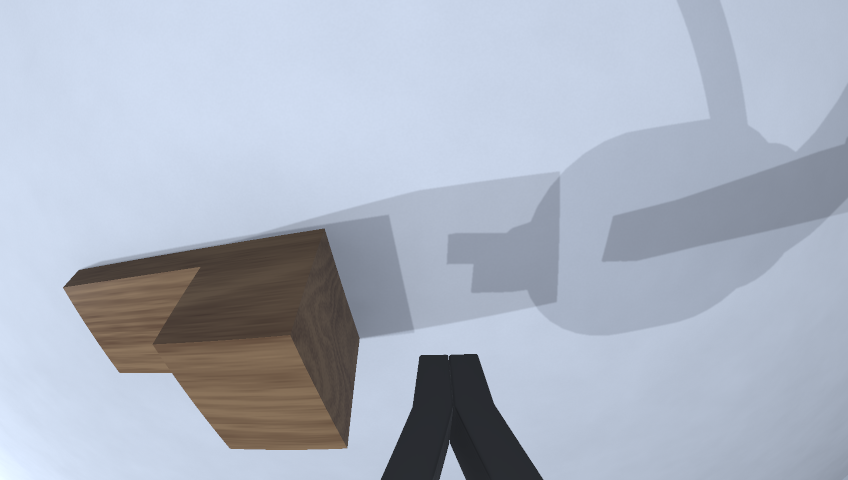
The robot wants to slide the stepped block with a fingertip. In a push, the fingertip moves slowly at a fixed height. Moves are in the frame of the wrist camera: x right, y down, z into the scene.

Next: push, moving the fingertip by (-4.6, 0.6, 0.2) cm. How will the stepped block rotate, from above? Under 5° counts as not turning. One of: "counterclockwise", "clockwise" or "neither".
neither

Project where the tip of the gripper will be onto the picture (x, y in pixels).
(290, 389)
